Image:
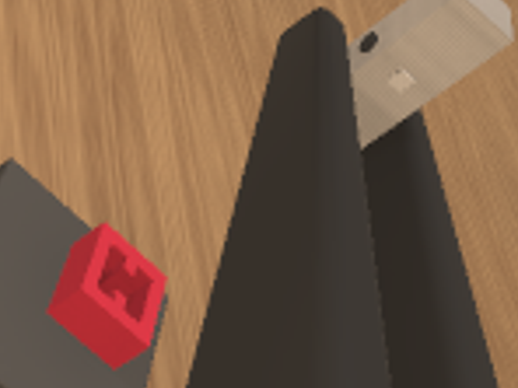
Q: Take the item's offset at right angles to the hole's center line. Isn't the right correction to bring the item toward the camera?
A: Yes
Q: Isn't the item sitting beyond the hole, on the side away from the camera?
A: Yes
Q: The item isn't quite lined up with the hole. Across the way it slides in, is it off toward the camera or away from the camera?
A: away
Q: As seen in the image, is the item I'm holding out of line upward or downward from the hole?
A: upward
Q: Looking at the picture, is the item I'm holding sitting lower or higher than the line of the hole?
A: higher
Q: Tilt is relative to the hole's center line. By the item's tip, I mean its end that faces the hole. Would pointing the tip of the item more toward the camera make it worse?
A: No
